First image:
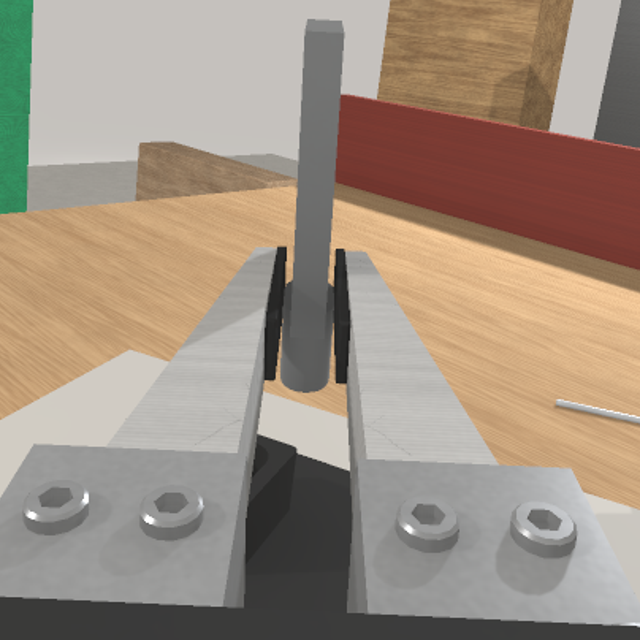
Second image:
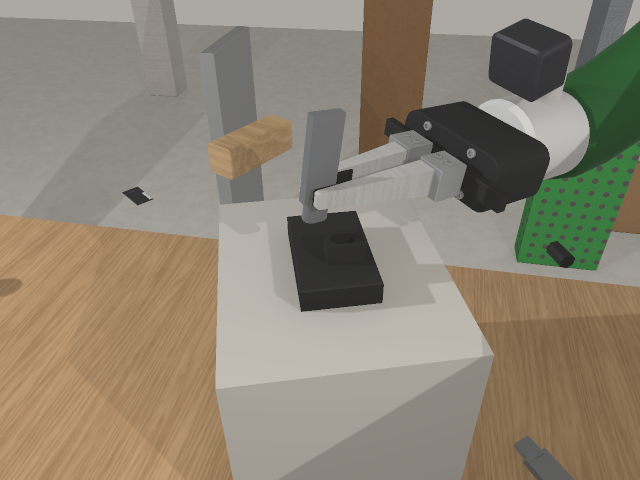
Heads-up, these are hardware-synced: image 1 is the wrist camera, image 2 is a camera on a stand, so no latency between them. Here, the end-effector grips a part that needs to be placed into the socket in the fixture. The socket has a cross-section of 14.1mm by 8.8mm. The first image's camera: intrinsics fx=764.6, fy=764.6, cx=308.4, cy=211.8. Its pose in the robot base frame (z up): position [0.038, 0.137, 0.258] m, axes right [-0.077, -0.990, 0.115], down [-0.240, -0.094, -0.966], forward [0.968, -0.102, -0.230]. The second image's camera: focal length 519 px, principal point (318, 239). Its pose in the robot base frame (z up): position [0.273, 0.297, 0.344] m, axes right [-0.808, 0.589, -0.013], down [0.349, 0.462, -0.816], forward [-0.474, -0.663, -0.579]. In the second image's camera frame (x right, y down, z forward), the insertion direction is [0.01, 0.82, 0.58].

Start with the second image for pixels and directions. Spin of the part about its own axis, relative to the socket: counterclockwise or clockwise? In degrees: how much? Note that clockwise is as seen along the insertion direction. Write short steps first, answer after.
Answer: Across its tip, its midline runs from (303, 220) to (324, 215)
Matched to the socket, that would run from (301, 218) to (326, 218)
So it's rolled about 23° counterclockwise
Answer: counterclockwise, 23°
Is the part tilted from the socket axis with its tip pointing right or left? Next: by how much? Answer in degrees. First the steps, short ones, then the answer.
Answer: Tip at (314, 218)
50 mm back along its center line: (326, 122)
If it were straight, that would be at (312, 121)
The difference has a component of 14.0 px right
At about 2.3 px/mm, that's 14.0 / 2.3 = 6.1 mm
Its top leans asin(6.1 / 50) = 7° that way, so its tip points left
Answer: left, 7°
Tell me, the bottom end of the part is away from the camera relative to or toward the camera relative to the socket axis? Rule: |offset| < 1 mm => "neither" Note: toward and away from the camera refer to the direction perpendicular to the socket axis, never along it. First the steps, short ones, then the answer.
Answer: The second image: tip at (314, 218), socket at (344, 238)
The first image: tip at (304, 371), socket at (231, 462)
Let g be the gap along the axis, d the offset away from the second image's camera, and s the offset to the right in the second image
s ≈ -15.0 mm
In the second image it looks 9.5 mm out along the axis: 0.82 g + 0.58 d + 0.02 s = 9.5
In the first image it looks 14.8 mm out along the axis: 0.85 g - 0.3 d - 0.43 s = 14.8
Solving: g = 10.5 mm, d = 2.0 mm
Answer: away
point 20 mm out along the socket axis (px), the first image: (244, 338)
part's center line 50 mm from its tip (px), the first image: (322, 59)
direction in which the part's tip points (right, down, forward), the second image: [-0.11, 0.81, 0.57]
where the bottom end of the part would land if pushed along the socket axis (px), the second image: (314, 235)
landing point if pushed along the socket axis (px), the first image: (297, 430)
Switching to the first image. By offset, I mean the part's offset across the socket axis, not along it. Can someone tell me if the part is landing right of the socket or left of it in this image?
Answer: It's landing right of it.
